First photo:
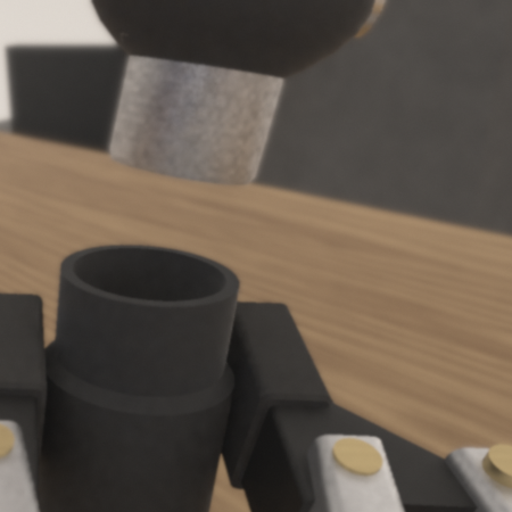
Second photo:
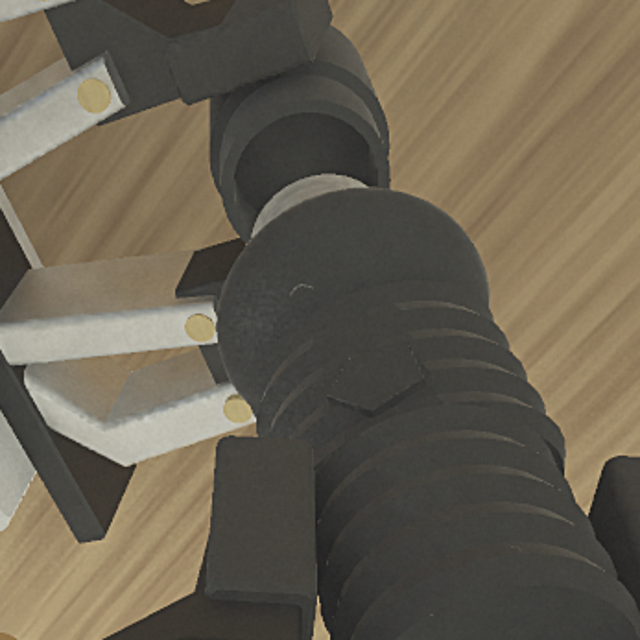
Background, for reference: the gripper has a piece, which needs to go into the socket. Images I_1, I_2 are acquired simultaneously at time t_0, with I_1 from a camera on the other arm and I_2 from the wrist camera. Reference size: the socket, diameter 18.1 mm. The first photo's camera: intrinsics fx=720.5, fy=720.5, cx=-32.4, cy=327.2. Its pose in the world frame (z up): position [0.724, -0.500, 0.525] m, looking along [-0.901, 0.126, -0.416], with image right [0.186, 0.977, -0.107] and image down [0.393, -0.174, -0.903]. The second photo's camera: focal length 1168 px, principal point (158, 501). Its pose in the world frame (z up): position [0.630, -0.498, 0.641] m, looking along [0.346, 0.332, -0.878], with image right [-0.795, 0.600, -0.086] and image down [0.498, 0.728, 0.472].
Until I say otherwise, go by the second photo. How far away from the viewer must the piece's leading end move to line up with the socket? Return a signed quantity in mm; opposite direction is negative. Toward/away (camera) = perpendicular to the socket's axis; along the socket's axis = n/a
-2

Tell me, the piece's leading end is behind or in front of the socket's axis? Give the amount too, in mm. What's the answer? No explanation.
2 mm behind

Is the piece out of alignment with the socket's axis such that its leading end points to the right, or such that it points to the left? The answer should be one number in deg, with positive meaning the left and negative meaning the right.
5

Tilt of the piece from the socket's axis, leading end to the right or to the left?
left

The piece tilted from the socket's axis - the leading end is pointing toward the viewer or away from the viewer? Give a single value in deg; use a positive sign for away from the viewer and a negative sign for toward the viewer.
-6

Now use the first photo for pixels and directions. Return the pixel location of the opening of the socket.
(147, 272)

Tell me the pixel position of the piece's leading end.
(179, 169)

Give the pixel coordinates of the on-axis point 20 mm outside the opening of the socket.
(170, 100)

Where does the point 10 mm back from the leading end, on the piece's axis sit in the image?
(202, 77)

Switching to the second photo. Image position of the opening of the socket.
(305, 185)

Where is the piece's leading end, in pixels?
(318, 237)

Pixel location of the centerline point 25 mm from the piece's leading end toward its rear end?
(364, 351)

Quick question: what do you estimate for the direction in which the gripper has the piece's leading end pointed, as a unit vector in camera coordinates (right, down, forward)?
[-0.08, -0.64, 0.77]

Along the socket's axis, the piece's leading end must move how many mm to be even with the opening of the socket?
12 mm

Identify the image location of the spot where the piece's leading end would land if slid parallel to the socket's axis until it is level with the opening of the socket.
(310, 199)

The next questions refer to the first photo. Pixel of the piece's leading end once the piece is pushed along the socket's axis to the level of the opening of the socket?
(164, 272)

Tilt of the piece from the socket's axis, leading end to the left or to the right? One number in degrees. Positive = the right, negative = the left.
-6

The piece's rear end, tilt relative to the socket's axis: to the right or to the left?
right
